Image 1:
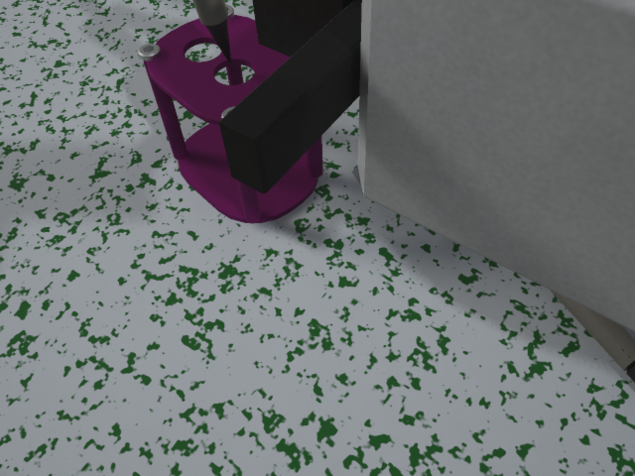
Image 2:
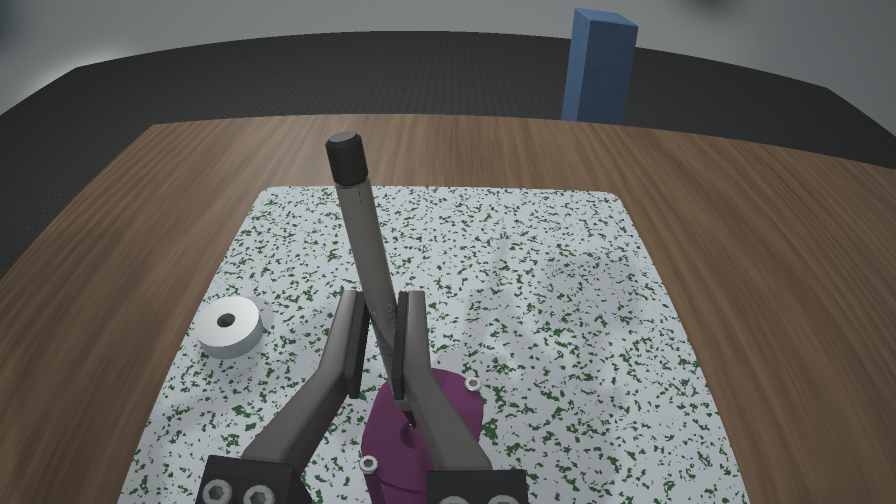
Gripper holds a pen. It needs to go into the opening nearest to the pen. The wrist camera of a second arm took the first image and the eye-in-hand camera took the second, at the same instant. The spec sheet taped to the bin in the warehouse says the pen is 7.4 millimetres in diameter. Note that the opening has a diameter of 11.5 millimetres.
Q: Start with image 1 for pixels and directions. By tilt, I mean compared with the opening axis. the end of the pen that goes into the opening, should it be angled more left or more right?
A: left
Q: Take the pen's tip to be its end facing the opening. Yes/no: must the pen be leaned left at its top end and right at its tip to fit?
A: no
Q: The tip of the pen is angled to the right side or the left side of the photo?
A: It is angled to the right side.
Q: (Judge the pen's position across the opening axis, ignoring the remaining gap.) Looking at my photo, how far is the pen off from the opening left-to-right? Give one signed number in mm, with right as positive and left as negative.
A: -0.6 mm
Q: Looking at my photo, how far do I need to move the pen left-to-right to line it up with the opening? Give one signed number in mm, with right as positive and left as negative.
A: +0.6 mm
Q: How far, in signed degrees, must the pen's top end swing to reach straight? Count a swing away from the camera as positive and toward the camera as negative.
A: +3°
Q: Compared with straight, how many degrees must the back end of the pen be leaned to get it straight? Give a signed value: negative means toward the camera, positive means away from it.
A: +3°
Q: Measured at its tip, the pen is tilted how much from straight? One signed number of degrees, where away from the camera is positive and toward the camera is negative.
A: +3°
